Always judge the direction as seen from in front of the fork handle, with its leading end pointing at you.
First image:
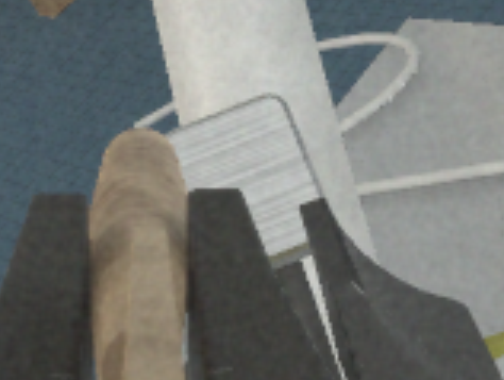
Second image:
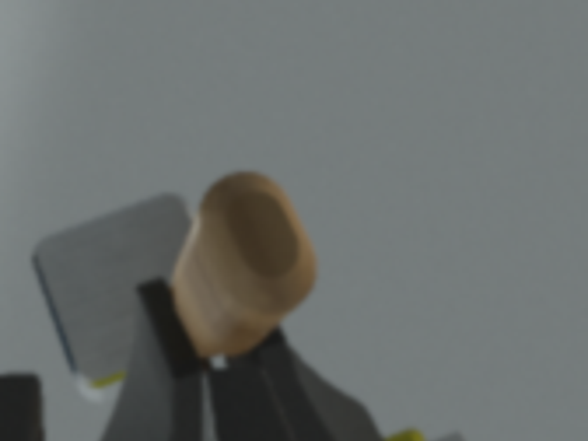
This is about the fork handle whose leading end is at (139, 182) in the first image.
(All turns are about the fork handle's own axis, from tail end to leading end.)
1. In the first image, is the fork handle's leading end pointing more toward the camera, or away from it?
away

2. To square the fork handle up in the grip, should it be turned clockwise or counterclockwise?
clockwise

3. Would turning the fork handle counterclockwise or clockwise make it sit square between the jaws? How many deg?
clockwise, 4.8°
